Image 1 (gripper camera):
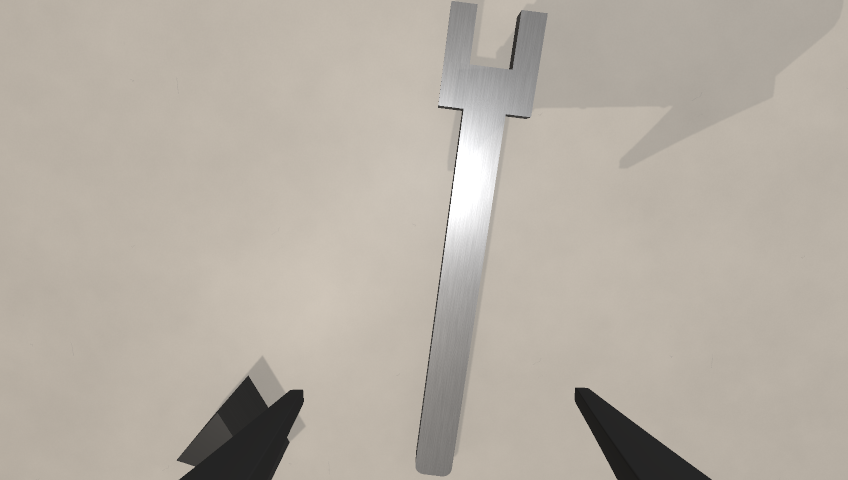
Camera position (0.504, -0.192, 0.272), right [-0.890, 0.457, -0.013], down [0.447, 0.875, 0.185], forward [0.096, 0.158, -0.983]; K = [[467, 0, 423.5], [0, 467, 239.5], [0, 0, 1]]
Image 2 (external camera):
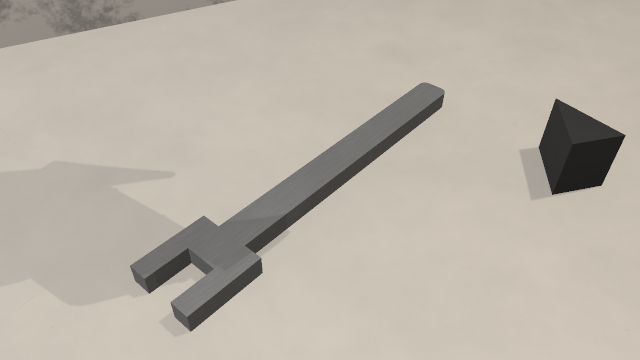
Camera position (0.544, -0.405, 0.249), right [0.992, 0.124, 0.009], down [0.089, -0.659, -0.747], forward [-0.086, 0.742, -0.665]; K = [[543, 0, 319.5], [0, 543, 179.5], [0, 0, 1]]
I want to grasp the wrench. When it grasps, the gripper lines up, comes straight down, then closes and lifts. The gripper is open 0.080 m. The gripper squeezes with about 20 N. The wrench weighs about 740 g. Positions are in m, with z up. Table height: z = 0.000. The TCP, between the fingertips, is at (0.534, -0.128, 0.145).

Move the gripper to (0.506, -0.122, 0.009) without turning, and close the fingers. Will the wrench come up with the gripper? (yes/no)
yes
